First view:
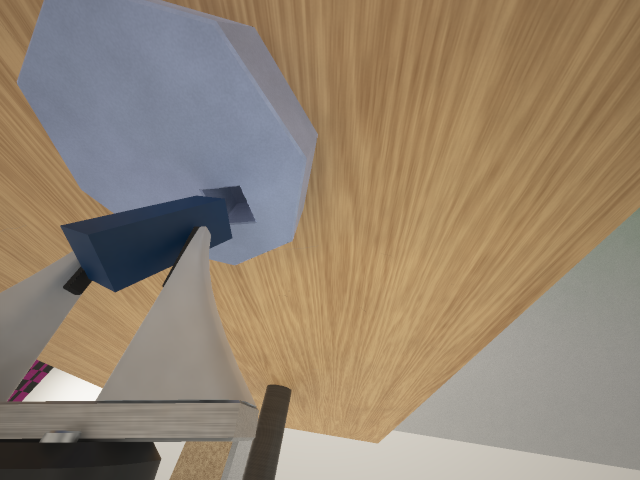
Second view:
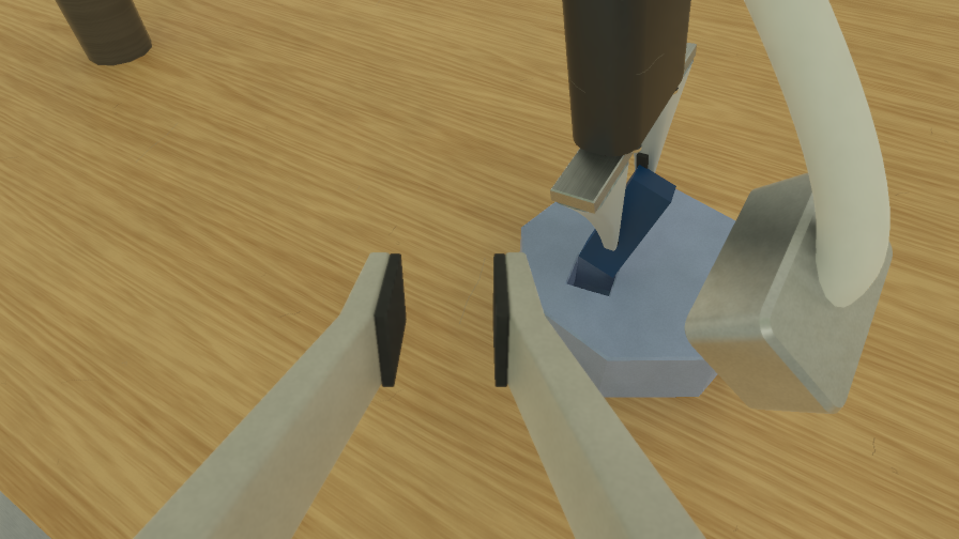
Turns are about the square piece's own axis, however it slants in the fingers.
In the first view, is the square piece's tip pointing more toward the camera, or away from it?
Away

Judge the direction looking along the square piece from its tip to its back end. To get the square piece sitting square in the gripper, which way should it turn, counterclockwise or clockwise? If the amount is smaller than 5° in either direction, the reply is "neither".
neither
